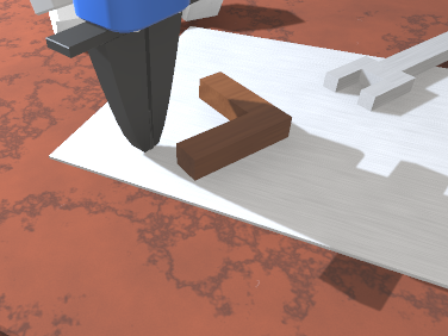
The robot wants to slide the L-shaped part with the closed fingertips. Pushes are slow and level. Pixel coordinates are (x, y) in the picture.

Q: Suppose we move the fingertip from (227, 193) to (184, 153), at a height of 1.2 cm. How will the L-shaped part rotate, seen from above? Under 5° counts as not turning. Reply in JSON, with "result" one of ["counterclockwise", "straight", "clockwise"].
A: {"result": "clockwise"}
